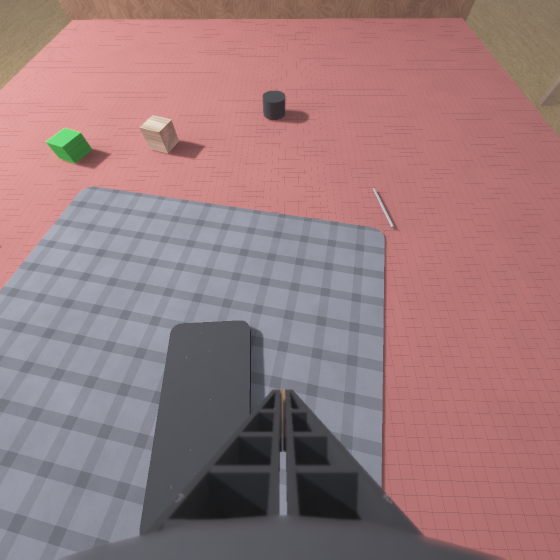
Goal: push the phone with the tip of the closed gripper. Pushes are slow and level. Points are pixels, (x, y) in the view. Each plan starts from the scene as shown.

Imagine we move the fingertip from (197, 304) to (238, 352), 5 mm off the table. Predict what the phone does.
It slides, and turns clockwise by about 20° (seen from above).

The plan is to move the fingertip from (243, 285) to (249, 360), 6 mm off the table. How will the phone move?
It slides, and turns clockwise by about 10° (seen from above).

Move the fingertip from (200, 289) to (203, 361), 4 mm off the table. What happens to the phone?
It slides along with almost no turn.
